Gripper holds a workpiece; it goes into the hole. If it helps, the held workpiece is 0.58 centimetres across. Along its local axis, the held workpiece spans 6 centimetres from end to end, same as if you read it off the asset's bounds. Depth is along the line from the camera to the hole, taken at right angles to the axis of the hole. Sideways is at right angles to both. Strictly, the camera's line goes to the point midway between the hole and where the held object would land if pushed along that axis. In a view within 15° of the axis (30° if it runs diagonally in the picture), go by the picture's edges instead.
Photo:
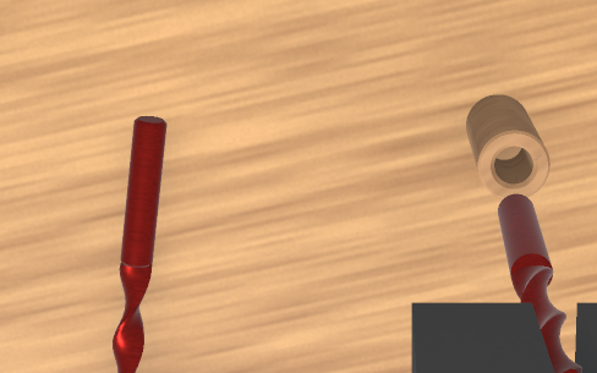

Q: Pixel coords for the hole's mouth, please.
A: (514, 166)
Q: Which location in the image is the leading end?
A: (515, 210)
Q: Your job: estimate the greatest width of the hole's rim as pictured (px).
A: 39 px
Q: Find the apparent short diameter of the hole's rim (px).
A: 37 px
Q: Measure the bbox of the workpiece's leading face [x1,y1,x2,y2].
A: [501, 196, 530, 223]
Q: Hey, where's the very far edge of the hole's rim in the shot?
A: (520, 183)
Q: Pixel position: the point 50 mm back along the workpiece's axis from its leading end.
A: (551, 349)
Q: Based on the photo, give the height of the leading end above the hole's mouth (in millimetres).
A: 0.2 mm
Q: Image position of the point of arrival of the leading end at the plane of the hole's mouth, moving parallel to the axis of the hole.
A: (515, 209)
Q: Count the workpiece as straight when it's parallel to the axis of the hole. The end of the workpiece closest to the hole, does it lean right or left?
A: It leans right.
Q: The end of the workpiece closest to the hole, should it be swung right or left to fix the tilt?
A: It should be swung left.
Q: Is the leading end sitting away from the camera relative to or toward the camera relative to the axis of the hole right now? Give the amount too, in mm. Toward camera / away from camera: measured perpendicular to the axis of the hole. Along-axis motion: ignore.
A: away, 6.8 mm
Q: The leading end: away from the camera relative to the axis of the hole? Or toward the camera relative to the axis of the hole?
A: away
